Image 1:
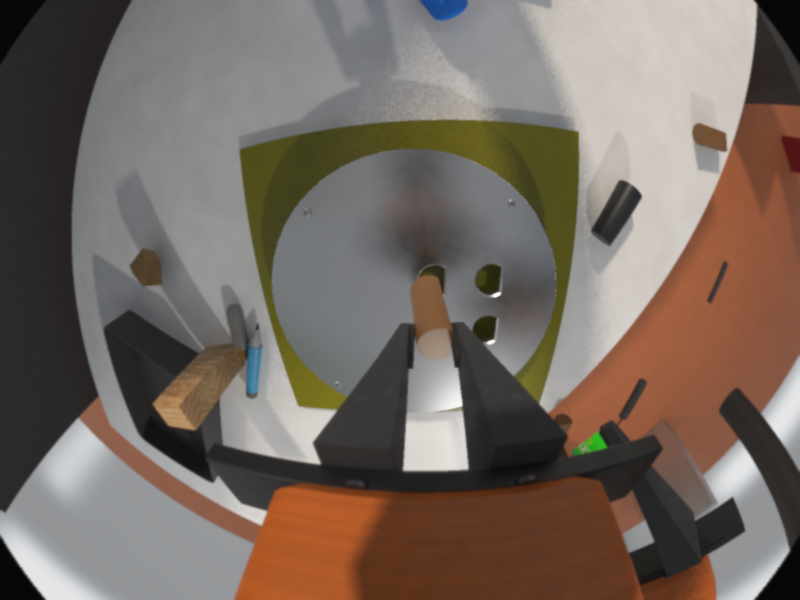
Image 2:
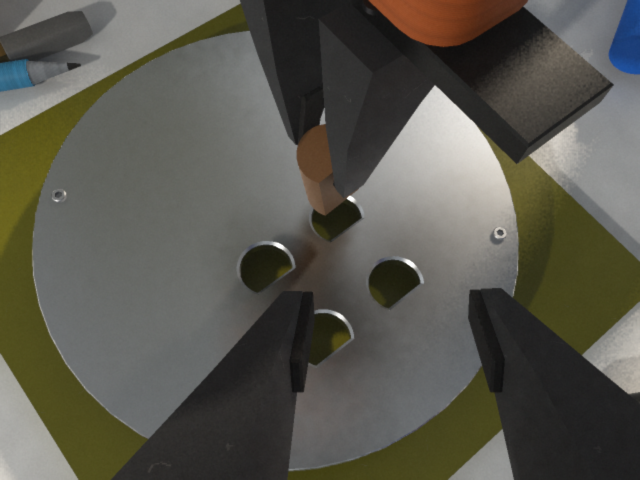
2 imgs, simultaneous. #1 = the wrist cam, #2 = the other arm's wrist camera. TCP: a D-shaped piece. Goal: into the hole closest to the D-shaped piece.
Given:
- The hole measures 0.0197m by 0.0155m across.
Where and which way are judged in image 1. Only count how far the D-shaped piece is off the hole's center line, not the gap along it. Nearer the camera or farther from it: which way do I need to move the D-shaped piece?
Farther from it.
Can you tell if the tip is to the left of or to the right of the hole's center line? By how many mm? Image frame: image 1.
4.6 mm left
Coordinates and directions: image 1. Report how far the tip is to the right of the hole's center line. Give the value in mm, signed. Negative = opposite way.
-4.6
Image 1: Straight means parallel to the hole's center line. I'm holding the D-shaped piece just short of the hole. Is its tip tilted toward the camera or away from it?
Toward the camera.
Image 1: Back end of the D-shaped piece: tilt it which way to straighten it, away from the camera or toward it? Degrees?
Toward the camera, 13°
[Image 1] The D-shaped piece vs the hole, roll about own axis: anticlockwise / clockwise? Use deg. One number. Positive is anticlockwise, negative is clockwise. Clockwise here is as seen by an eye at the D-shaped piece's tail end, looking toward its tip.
0
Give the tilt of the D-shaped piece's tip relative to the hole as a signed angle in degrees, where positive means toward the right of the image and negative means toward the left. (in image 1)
-5°
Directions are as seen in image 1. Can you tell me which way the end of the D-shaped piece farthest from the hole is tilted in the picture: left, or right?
Right
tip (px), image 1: (427,290)
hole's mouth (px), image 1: (434,281)
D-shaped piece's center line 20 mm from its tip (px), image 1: (432,314)
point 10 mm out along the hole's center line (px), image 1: (435,288)
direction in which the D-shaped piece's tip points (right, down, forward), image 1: [-0.05, -0.60, 0.80]
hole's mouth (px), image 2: (336,217)
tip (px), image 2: (332,191)
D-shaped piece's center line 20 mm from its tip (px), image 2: (330,174)
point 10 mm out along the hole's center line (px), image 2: (338,205)
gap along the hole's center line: 14.1 mm
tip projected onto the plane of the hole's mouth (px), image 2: (330,208)
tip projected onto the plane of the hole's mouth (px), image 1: (427,281)
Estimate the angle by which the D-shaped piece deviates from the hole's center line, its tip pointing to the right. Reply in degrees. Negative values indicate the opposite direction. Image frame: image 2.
+4
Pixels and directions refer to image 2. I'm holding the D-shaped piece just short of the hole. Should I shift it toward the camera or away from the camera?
I should shift it toward the camera.
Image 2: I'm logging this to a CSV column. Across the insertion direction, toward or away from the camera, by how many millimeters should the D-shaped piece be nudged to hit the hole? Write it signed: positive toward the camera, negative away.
3.5
